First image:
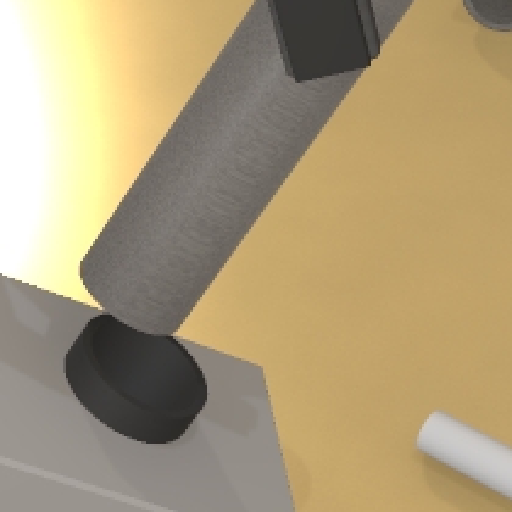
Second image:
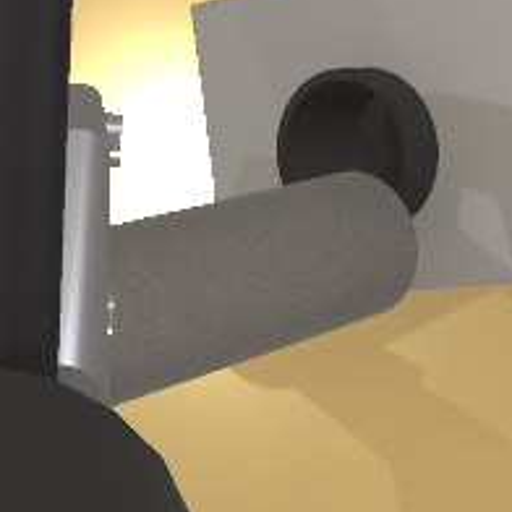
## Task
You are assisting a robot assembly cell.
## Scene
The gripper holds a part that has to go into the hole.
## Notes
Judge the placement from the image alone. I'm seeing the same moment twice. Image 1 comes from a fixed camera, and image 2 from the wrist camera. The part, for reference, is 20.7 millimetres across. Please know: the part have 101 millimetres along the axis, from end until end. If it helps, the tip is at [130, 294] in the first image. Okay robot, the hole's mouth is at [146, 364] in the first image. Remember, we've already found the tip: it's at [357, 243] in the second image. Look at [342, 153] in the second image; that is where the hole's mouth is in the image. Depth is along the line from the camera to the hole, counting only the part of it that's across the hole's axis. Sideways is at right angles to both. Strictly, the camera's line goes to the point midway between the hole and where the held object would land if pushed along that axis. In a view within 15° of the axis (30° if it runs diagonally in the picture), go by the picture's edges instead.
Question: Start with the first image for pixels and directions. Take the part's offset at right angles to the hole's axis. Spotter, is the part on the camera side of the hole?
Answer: No

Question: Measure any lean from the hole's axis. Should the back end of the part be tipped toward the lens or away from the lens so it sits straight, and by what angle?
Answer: Toward the lens, 4.1°
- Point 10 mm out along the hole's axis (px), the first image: [175, 323]
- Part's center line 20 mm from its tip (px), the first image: [190, 207]
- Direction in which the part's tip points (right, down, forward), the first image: [-0.51, 0.69, 0.51]
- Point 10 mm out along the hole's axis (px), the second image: [300, 158]
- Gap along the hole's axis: 4 mm
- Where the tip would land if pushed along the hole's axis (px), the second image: [372, 241]
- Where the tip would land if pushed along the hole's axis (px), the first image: [120, 308]

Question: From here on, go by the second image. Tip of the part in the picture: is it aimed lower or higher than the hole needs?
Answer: higher

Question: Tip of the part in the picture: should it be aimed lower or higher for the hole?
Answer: lower
